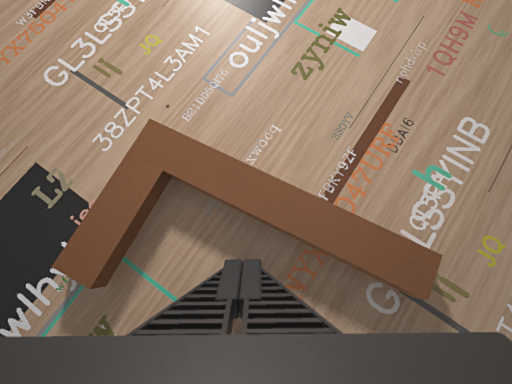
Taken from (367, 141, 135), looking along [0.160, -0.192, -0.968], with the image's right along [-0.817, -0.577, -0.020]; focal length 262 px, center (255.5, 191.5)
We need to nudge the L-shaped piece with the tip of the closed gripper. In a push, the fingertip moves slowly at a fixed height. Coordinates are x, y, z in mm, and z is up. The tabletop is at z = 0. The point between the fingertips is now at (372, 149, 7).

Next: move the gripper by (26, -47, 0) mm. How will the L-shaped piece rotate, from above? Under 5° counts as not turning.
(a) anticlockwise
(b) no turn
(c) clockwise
a

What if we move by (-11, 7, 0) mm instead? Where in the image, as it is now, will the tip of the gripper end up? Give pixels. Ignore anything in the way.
(252, 294)

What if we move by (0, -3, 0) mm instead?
(247, 262)
